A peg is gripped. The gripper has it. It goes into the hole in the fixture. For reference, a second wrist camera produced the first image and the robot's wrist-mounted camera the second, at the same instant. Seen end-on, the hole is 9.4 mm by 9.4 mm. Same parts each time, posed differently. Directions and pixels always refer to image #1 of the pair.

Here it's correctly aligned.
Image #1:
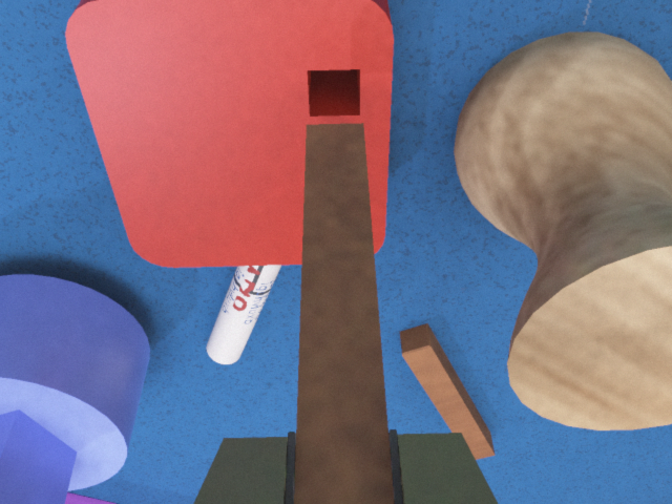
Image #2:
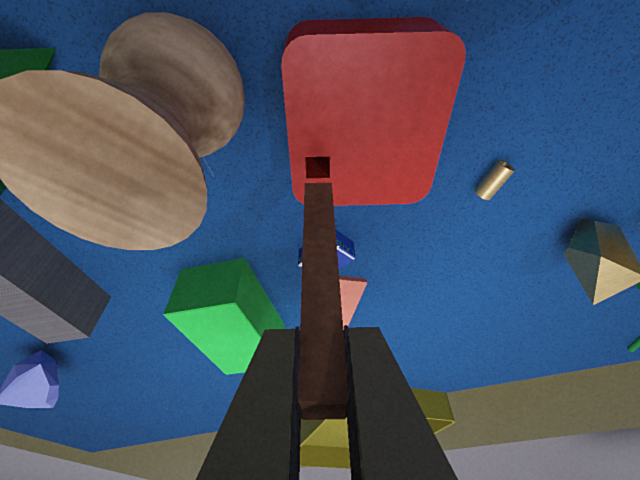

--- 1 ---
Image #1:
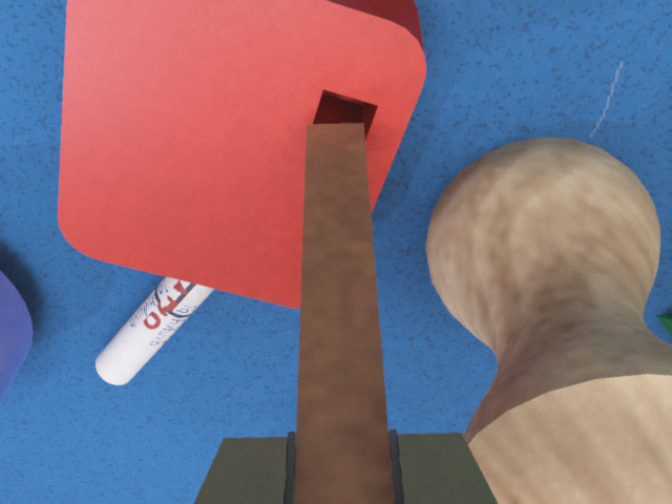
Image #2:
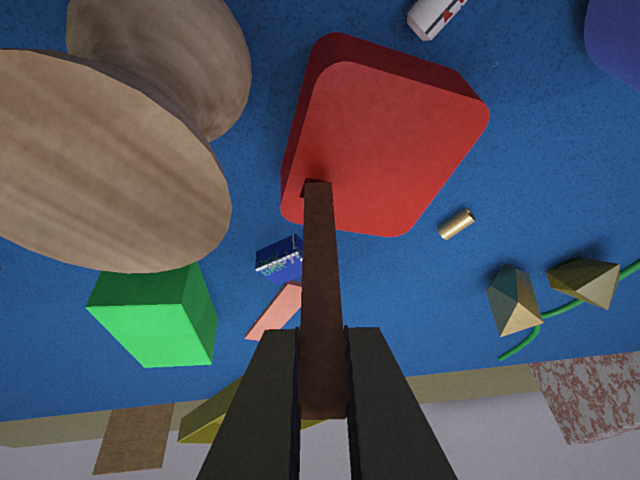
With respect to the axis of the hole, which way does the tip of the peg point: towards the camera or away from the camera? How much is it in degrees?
Towards, 5.5 degrees
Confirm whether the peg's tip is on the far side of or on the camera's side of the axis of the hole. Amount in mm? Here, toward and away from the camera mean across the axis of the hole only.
Far side, 2.2 mm
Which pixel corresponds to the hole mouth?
[342, 122]
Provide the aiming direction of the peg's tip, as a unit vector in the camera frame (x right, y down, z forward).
[-0.01, -0.69, 0.72]

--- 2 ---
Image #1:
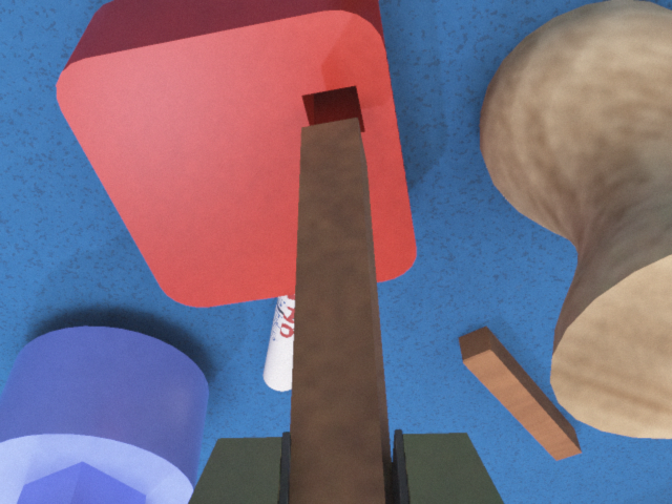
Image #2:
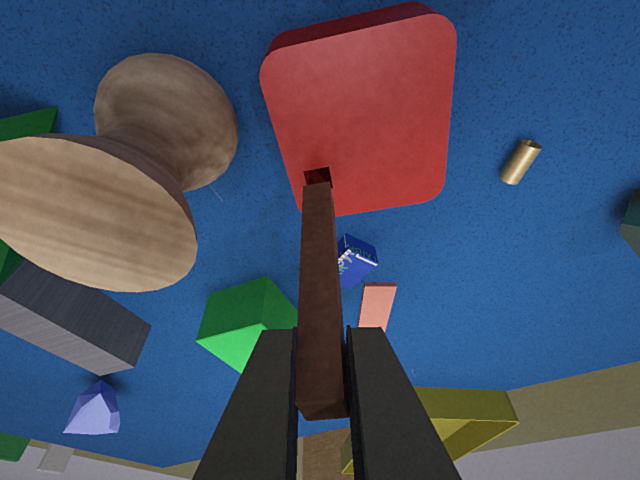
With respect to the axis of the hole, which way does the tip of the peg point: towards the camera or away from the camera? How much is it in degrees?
0.0 degrees
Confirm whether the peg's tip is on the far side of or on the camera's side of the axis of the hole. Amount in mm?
Far side, 0.1 mm
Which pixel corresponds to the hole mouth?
[334, 114]
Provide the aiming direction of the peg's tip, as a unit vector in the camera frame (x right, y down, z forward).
[-0.02, -0.70, 0.72]

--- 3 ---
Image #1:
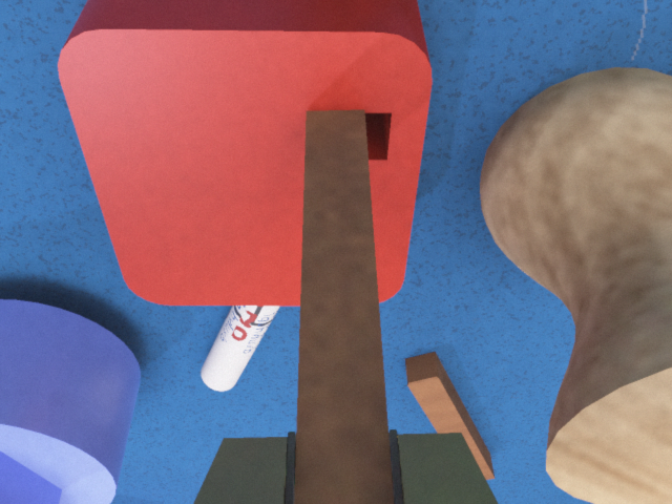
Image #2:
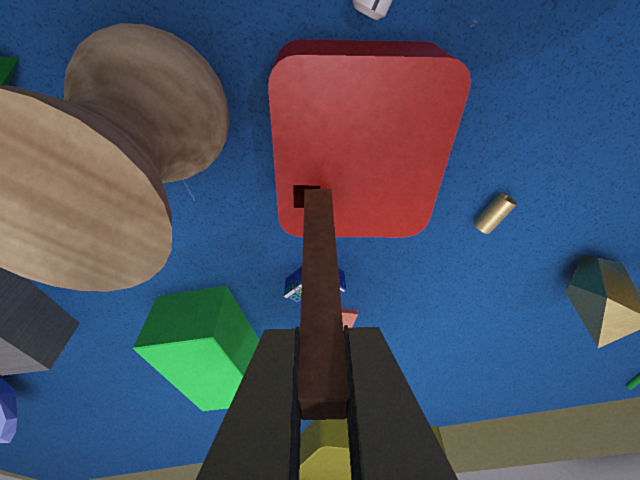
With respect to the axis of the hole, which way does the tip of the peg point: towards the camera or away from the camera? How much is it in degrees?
0.0 degrees
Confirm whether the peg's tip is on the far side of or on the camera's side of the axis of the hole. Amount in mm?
Camera's side, 1.2 mm
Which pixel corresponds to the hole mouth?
[360, 136]
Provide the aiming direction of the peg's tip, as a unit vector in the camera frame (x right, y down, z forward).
[-0.01, -0.73, 0.69]
